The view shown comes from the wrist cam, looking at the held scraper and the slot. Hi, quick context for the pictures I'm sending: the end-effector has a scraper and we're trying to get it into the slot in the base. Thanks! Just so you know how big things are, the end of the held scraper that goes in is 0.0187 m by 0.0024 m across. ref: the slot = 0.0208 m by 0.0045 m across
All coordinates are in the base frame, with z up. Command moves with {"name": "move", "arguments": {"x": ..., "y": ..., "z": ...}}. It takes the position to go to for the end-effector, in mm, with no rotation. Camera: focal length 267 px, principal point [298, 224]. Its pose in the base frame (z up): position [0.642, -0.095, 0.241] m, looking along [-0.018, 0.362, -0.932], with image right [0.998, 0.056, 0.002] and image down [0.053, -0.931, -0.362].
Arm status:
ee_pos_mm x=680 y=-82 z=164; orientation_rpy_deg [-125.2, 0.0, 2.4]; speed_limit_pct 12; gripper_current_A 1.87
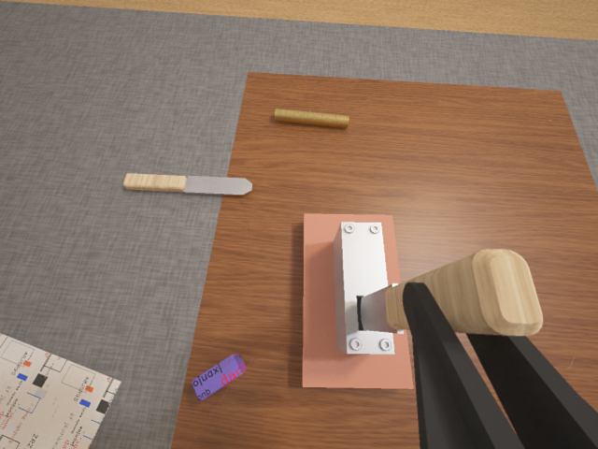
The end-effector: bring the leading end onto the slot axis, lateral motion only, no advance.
{"name": "move", "arguments": {"x": 680, "y": -81, "z": 164}}
